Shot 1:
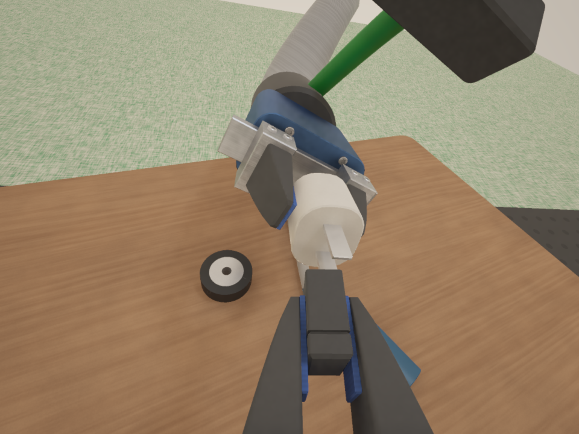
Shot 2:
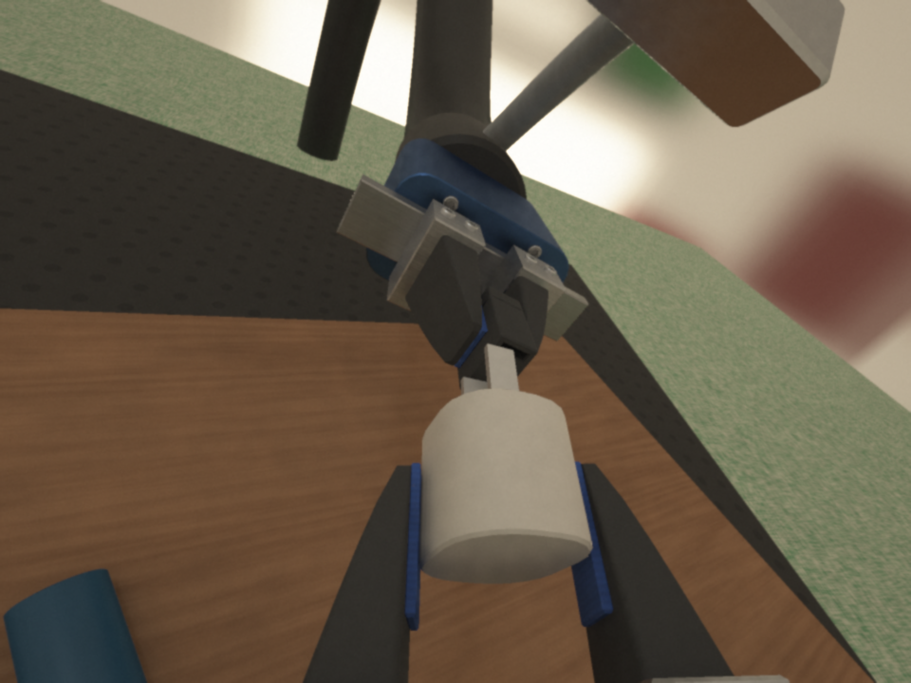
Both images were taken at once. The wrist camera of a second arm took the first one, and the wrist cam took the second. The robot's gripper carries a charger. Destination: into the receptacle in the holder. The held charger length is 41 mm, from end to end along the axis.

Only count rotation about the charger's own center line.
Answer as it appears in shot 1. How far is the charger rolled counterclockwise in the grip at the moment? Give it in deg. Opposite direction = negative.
21.2
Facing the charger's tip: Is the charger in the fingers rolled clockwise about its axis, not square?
no
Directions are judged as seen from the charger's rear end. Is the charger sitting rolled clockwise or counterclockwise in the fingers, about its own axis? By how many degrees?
clockwise, 21.2°
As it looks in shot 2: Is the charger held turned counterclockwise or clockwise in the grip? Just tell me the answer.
clockwise
